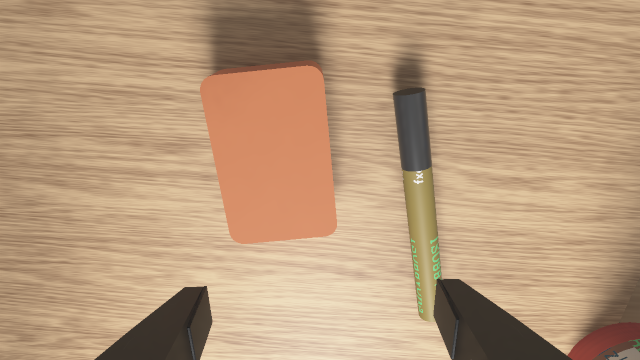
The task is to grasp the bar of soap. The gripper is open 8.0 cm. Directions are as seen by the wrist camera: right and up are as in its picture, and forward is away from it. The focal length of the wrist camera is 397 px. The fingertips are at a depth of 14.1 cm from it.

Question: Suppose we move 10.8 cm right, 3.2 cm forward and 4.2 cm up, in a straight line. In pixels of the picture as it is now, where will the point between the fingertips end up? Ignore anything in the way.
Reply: (568, 182)

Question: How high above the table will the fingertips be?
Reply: 4.8 cm

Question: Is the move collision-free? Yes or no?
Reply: Yes

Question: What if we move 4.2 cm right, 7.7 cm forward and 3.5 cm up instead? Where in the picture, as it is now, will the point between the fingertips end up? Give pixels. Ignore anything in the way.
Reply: (397, 194)

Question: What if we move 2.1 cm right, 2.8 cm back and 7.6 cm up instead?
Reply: (398, 62)
